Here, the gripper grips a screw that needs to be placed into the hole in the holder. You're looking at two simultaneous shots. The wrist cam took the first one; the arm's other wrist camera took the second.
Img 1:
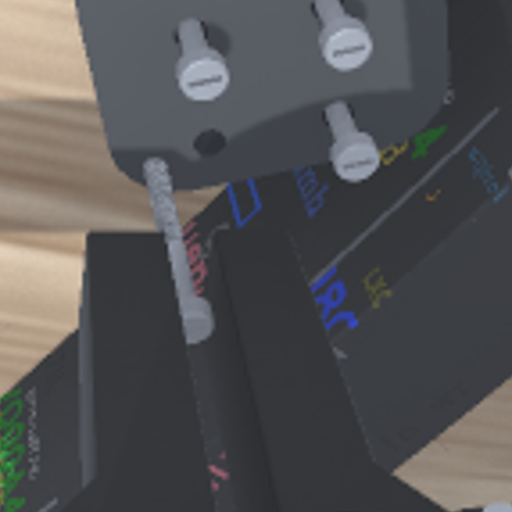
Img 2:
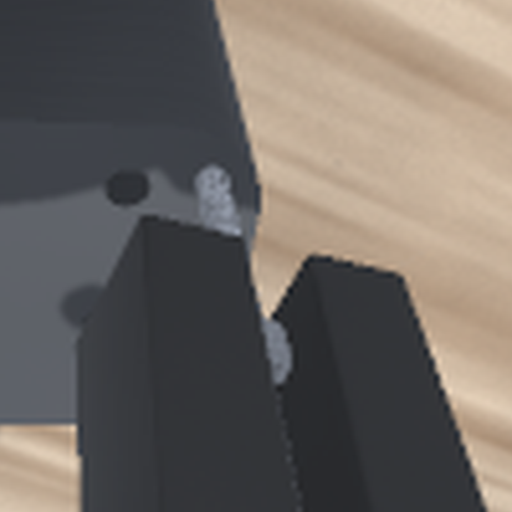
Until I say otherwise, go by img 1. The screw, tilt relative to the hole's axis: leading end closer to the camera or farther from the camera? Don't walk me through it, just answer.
Closer
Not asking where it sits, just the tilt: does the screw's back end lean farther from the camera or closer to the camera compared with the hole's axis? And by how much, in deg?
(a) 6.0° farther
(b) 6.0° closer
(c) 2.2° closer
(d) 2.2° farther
a
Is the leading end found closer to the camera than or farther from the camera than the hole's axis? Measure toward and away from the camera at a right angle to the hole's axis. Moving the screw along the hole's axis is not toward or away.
Farther
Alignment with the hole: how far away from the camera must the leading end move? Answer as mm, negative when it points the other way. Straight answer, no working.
-1.3
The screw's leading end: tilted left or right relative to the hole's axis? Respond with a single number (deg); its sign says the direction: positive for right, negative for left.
-0.3
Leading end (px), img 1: [155, 165]
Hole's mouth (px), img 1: [209, 142]
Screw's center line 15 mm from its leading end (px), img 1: [173, 252]
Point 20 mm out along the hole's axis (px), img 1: [237, 248]
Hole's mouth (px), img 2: [127, 188]
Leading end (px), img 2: [210, 179]
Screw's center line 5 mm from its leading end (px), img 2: [218, 210]
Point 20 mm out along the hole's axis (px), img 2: [150, 342]
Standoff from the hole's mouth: 0.3 mm
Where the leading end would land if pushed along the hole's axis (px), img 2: [210, 177]
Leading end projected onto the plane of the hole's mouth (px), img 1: [154, 164]
